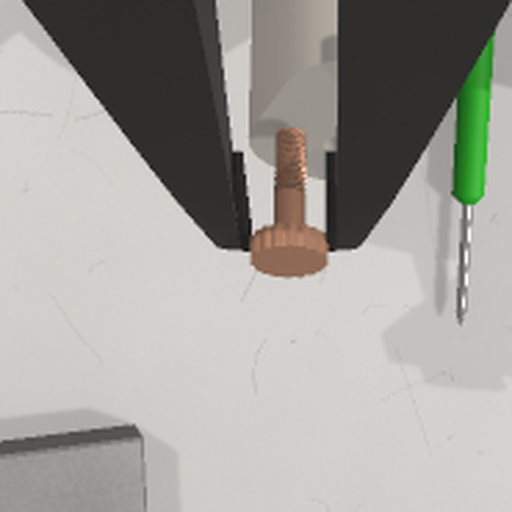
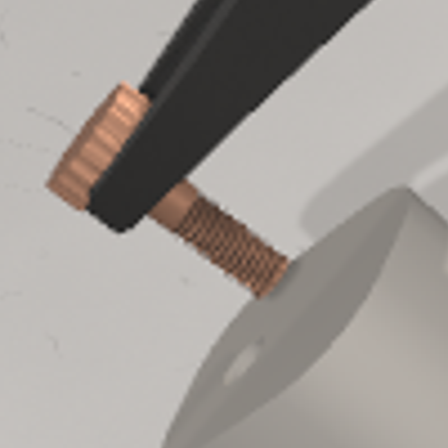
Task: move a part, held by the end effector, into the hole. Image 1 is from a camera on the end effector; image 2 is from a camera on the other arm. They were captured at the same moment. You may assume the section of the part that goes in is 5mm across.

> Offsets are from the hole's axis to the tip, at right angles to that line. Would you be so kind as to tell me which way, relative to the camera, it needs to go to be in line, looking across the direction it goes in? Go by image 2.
Toward the camera

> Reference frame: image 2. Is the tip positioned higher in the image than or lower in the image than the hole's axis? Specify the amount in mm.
higher, 7.7 mm

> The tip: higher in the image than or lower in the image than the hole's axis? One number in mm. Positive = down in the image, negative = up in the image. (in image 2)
-7.7

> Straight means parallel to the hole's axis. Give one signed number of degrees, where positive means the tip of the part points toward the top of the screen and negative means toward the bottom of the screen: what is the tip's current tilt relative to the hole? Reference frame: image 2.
3

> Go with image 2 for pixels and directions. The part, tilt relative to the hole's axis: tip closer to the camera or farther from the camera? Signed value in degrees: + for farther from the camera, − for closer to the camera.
-1

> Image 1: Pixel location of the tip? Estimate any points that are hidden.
[290, 134]

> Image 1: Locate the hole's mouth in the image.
[340, 145]

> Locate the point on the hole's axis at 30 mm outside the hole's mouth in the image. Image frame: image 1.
[341, 310]

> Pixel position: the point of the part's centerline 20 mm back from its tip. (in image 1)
[289, 248]

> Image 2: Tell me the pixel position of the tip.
[273, 279]

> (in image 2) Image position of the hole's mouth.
[243, 362]

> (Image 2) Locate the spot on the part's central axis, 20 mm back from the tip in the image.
[105, 150]

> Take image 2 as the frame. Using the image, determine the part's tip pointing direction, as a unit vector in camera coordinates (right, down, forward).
[0.78, 0.56, 0.28]

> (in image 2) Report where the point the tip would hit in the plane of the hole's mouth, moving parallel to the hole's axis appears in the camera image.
[284, 289]

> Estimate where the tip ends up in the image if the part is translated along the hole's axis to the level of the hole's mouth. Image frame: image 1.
[290, 126]
